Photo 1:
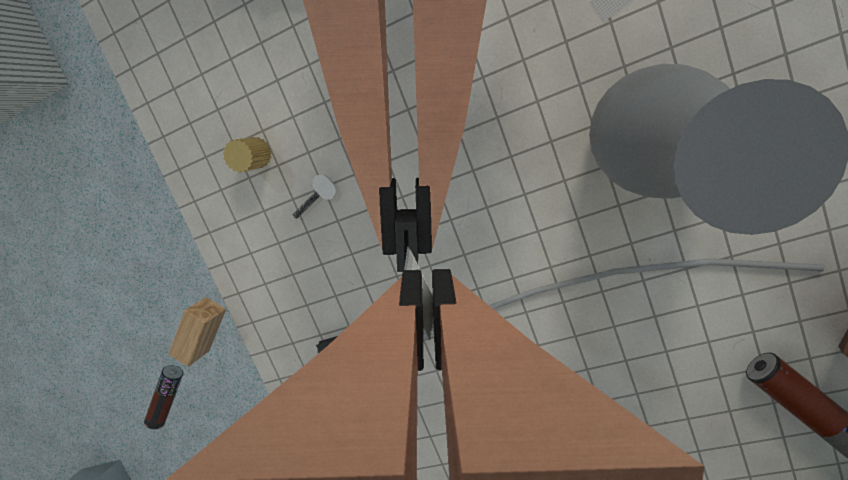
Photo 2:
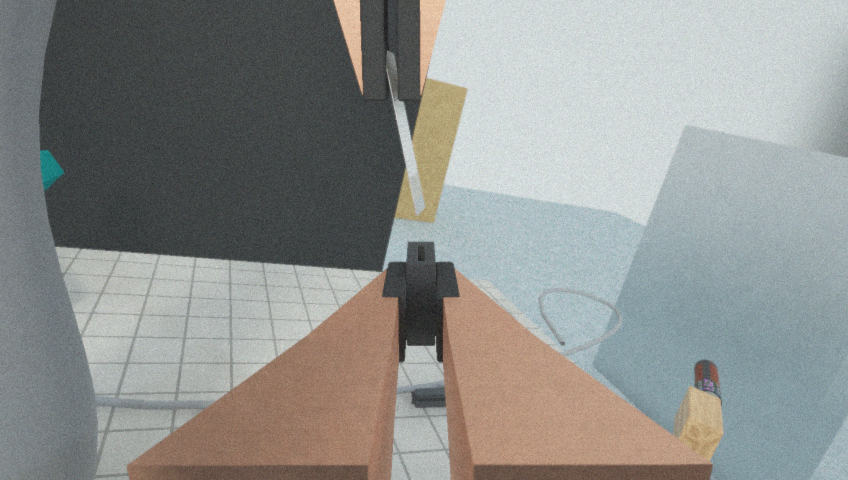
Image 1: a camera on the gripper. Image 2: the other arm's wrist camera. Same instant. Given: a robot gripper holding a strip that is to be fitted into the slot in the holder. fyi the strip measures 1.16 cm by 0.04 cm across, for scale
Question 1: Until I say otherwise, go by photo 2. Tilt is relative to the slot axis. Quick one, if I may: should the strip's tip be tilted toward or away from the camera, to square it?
Away
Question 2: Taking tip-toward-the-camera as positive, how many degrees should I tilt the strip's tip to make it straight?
-5 degrees
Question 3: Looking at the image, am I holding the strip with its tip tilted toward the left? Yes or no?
No
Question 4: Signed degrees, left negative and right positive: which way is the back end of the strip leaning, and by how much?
-11°
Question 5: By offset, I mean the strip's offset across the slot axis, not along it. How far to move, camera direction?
2.1 mm toward the camera.
